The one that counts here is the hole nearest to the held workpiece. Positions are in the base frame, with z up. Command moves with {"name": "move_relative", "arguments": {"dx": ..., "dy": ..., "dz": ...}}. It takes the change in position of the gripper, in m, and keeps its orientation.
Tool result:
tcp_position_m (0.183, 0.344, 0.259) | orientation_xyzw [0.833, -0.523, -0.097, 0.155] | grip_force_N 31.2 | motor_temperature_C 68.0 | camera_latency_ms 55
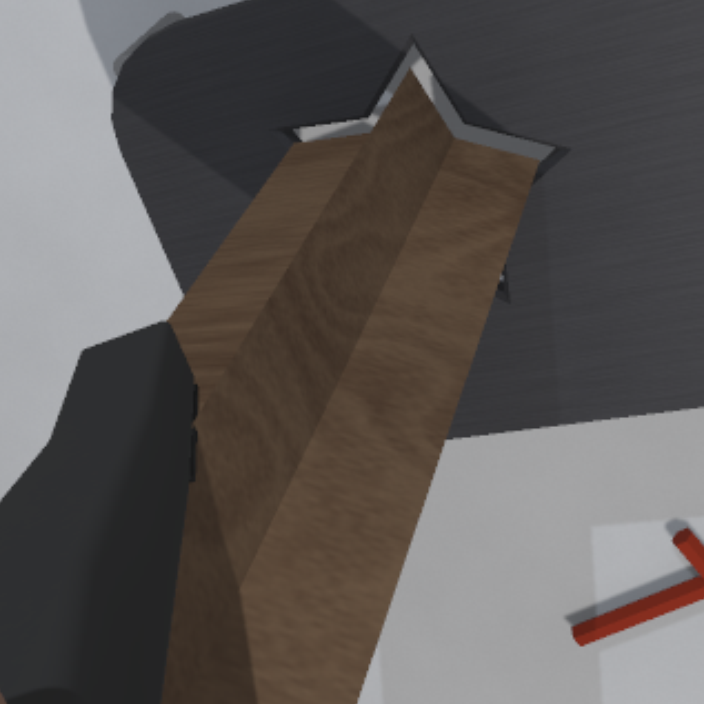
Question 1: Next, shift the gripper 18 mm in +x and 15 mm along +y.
{"name": "move_relative", "arguments": {"dx": 0.018, "dy": 0.015, "dz": 0.000}}
